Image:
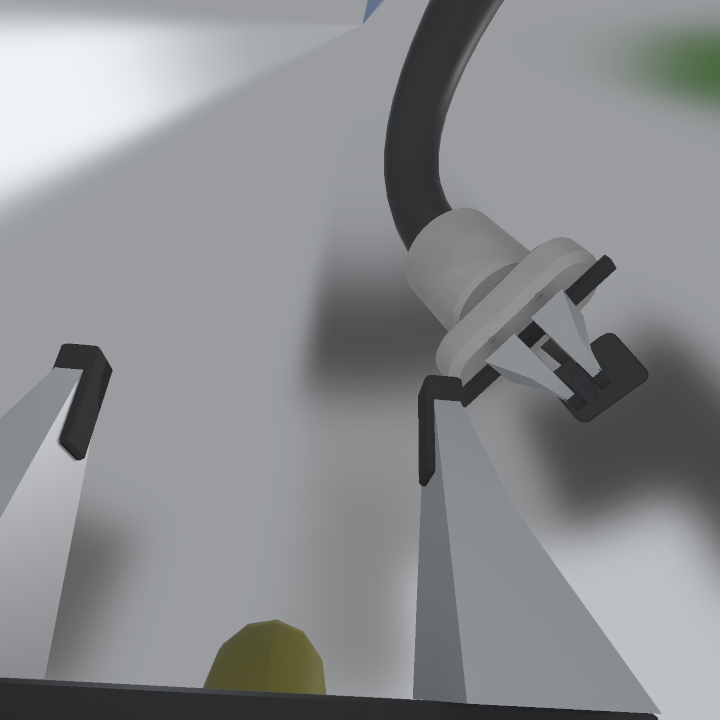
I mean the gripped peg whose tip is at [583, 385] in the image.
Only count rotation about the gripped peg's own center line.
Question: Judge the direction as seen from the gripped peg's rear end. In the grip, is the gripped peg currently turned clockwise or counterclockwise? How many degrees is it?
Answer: Counterclockwise, 14°

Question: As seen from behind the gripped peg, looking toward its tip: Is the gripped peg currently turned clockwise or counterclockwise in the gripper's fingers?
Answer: Counterclockwise

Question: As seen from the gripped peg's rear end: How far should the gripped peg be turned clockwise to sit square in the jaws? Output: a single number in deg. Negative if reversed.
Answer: 14

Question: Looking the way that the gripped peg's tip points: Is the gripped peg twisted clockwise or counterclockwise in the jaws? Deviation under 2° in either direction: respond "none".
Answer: Counterclockwise
